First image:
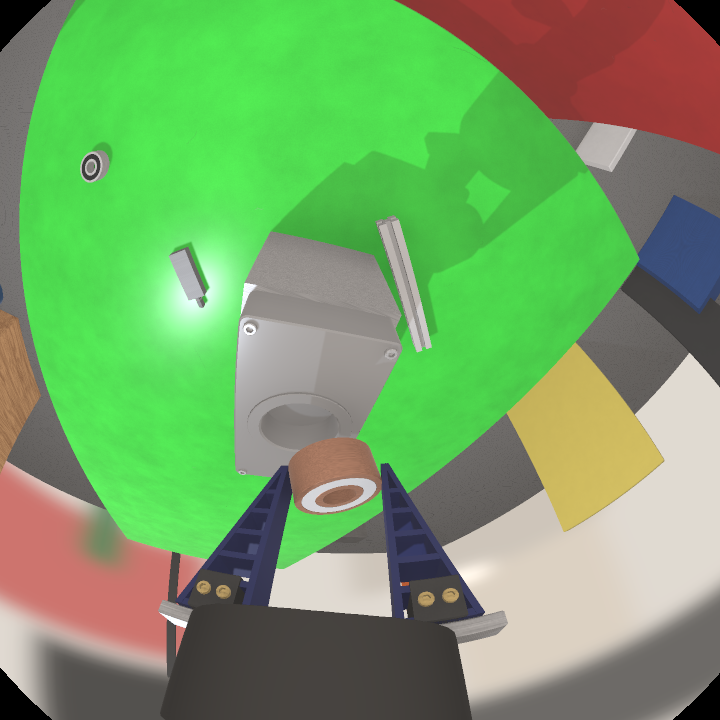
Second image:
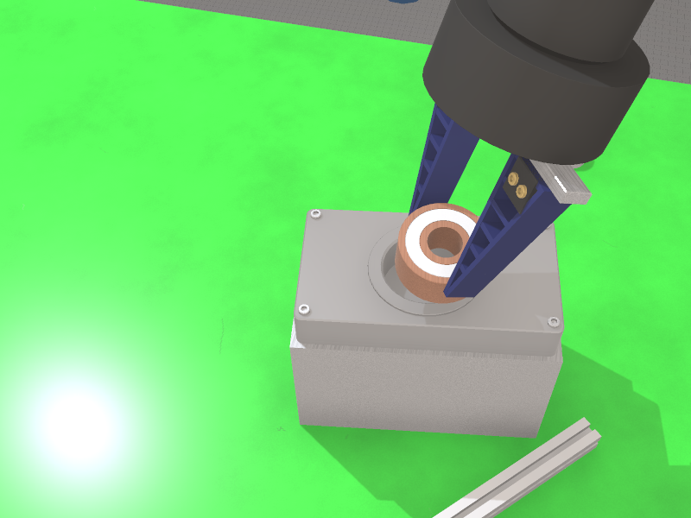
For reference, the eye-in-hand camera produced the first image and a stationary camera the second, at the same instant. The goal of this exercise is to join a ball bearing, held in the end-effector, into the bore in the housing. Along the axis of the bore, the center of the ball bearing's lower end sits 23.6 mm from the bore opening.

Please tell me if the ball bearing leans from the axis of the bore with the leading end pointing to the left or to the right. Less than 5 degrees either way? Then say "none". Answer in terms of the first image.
Left
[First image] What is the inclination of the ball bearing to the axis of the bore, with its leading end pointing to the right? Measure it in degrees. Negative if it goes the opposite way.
-9
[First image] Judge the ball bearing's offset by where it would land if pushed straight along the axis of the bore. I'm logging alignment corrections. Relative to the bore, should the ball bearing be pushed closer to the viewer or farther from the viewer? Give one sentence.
It should be pushed farther from the viewer.
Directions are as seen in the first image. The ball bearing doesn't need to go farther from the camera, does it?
Yes, it does.
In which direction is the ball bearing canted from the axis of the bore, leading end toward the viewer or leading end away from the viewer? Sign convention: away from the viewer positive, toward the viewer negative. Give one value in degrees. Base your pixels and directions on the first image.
1
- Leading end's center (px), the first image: x=330, y=462
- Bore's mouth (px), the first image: x=299, y=430
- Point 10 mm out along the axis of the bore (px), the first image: x=299, y=444
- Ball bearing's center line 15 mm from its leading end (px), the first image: x=336, y=487
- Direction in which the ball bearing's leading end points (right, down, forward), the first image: [-0.28, -0.62, 0.73]
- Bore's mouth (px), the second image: x=426, y=266
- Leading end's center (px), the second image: x=439, y=263
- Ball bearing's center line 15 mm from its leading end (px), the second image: x=443, y=248
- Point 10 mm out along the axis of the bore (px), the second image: x=427, y=254
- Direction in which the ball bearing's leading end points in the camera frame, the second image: [-0.03, 0.48, 0.87]
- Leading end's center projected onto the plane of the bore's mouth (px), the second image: x=436, y=290
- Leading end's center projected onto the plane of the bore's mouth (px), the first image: x=327, y=427
